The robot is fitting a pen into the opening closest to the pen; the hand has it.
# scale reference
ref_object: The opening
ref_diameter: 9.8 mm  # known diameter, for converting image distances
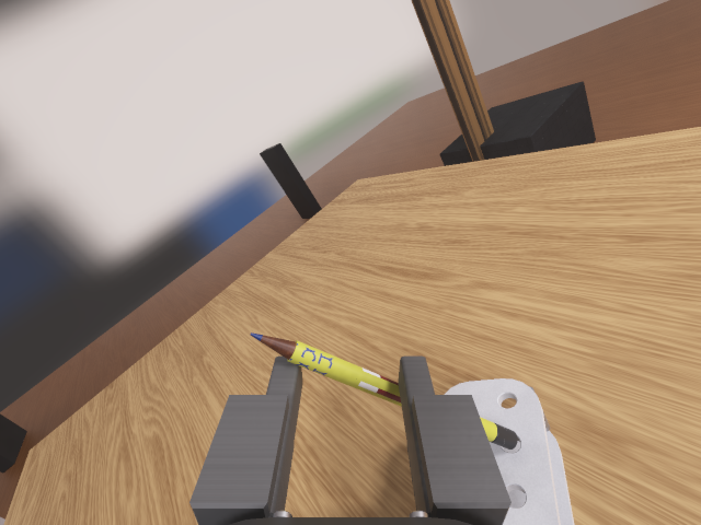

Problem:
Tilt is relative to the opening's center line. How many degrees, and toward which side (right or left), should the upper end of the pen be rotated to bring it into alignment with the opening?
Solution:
31° to the right

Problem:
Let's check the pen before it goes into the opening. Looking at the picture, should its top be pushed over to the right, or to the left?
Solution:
Right

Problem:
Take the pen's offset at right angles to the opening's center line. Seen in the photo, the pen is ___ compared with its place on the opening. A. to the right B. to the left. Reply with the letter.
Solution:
A
